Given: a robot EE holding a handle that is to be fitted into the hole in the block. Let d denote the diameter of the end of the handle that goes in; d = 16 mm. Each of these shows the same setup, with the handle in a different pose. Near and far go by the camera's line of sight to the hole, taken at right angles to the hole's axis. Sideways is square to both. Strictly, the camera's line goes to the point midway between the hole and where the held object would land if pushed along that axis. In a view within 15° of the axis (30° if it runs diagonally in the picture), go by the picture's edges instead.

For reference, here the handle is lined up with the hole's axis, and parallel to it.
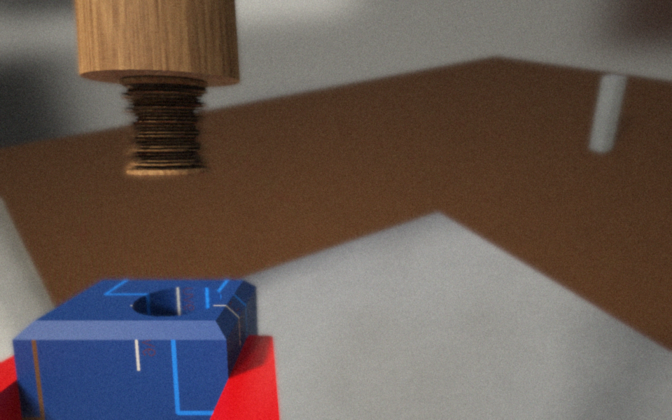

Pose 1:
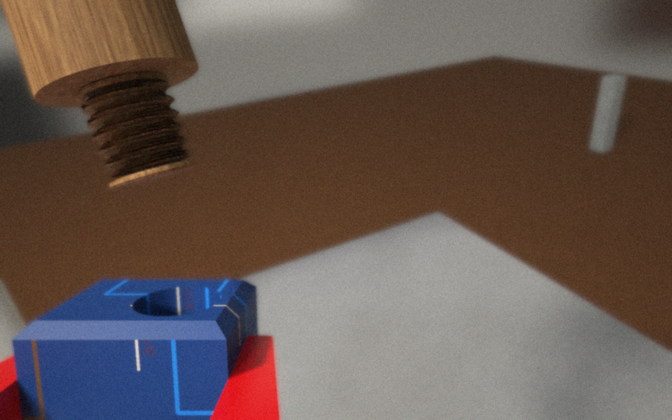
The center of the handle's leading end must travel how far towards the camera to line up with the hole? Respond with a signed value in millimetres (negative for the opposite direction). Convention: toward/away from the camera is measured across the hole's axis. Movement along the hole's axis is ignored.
-3
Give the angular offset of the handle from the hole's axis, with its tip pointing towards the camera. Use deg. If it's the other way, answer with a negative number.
7
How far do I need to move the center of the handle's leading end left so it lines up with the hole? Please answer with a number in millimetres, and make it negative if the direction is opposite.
-3
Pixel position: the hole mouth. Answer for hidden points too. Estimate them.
[178, 300]
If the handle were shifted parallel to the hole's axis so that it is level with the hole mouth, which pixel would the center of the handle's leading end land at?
[163, 307]

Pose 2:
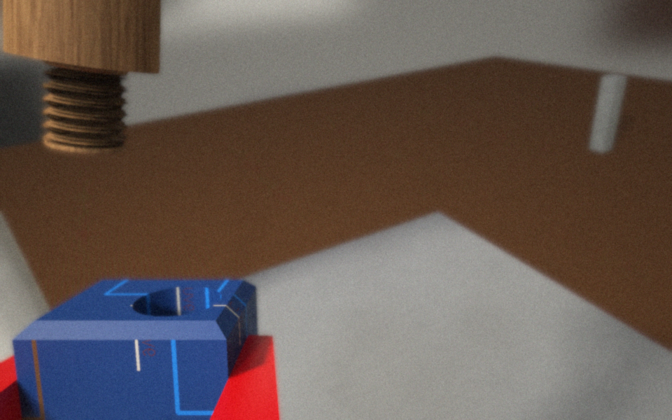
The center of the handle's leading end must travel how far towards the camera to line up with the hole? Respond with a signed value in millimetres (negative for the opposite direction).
19
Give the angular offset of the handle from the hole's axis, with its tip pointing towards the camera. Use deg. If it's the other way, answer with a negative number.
-10
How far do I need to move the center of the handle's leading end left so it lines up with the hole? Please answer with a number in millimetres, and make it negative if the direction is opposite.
-15
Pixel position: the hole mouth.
[178, 300]
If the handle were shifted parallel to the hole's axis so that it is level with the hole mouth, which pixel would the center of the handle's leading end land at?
[99, 282]

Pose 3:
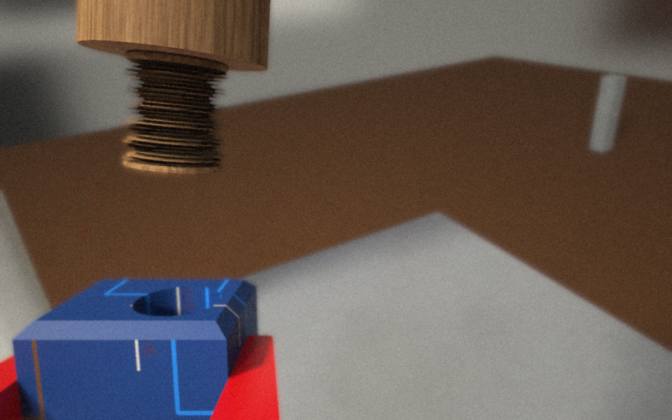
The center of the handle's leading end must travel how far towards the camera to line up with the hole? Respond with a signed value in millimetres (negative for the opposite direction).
-14
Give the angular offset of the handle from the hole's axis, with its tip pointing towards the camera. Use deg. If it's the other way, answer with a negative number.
-4
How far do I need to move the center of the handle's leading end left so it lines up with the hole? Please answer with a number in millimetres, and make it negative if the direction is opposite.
1
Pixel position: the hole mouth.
[178, 300]
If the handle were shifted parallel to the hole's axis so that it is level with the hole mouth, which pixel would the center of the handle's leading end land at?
[184, 326]

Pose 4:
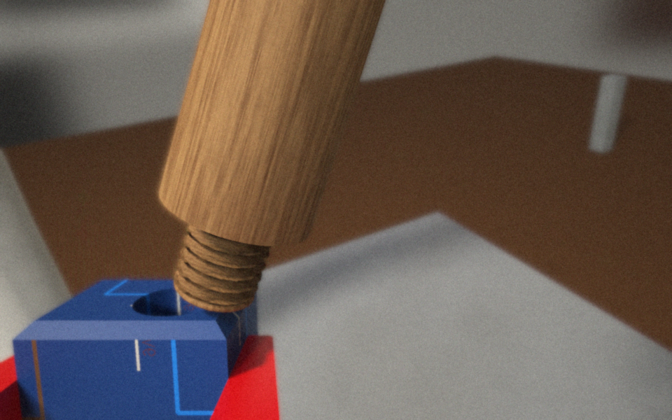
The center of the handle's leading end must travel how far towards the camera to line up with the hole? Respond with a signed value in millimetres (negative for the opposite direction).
-6
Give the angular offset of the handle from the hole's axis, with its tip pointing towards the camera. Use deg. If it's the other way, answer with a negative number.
-15
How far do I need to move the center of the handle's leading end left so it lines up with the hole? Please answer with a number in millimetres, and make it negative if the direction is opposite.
7
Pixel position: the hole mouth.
[178, 300]
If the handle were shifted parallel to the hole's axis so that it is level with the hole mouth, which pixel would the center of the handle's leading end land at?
[215, 306]

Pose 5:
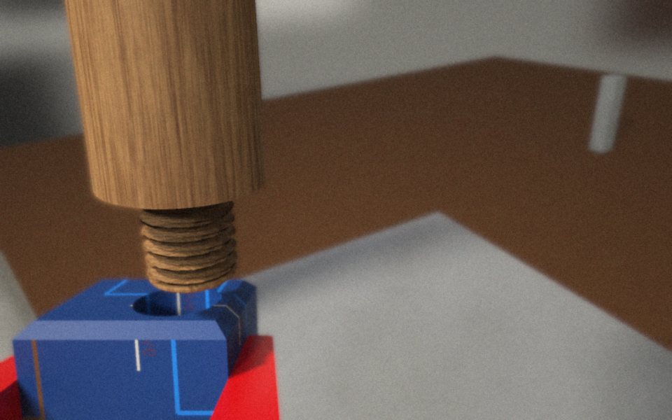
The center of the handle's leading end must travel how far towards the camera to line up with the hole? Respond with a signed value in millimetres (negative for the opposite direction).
-9
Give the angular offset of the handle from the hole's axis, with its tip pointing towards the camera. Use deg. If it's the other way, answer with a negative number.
-11
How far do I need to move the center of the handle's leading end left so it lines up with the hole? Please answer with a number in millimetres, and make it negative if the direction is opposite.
3
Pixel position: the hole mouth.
[178, 300]
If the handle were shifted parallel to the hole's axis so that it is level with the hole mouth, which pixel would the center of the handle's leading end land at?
[196, 314]

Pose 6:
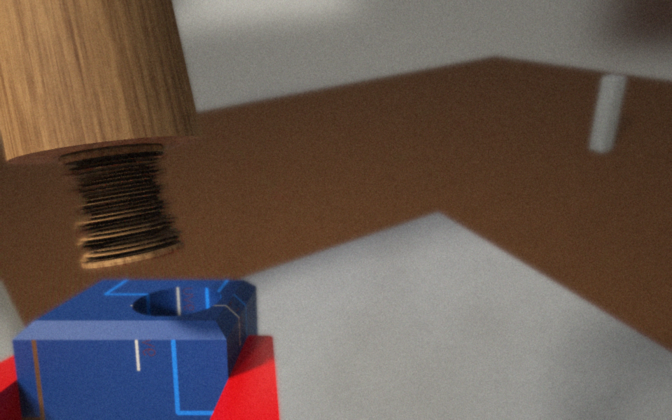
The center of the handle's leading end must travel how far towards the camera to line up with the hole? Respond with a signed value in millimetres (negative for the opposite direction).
-15
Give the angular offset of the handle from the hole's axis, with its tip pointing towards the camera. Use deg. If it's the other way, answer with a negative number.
6
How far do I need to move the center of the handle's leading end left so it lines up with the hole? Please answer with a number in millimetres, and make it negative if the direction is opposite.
-6
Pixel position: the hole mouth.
[178, 300]
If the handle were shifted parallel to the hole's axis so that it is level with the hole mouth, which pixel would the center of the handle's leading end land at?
[141, 334]
